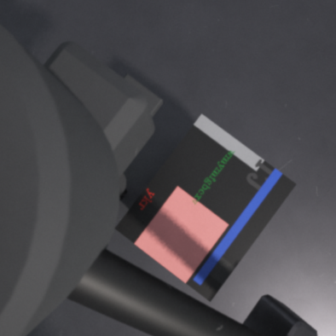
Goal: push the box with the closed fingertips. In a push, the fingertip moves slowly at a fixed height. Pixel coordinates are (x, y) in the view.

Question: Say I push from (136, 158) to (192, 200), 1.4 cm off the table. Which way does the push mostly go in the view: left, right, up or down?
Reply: right

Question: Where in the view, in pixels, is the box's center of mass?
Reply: (199, 204)

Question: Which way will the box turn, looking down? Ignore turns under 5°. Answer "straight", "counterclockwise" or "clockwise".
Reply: straight
